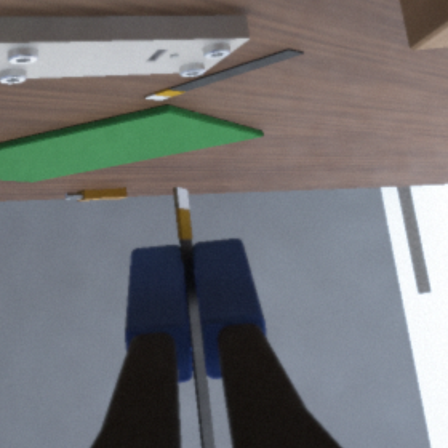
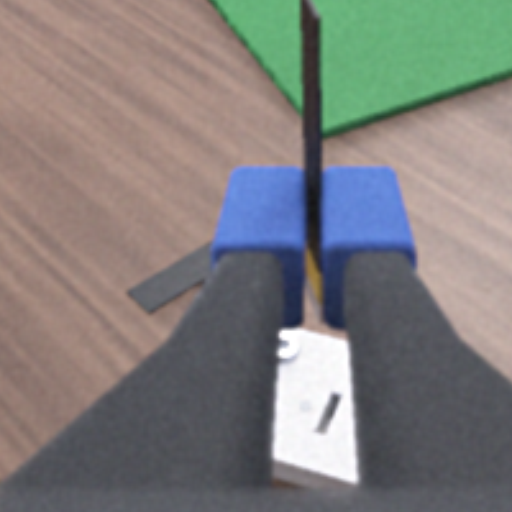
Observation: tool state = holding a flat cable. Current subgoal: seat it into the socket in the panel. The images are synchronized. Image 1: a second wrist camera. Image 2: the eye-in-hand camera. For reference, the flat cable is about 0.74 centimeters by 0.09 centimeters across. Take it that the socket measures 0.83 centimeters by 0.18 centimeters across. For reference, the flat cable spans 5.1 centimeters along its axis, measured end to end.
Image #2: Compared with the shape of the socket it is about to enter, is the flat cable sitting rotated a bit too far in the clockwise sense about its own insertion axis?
No
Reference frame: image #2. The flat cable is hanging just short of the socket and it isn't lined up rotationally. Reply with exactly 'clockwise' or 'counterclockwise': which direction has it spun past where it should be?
counterclockwise
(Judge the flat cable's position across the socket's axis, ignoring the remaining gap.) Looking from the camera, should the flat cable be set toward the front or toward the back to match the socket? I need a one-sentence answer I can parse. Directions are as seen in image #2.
It should be set toward the back.
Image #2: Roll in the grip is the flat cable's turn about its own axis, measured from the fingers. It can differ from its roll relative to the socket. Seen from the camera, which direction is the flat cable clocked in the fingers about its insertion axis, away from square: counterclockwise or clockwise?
counterclockwise
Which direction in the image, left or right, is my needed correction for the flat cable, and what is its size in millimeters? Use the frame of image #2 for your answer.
Right, 1.4 mm
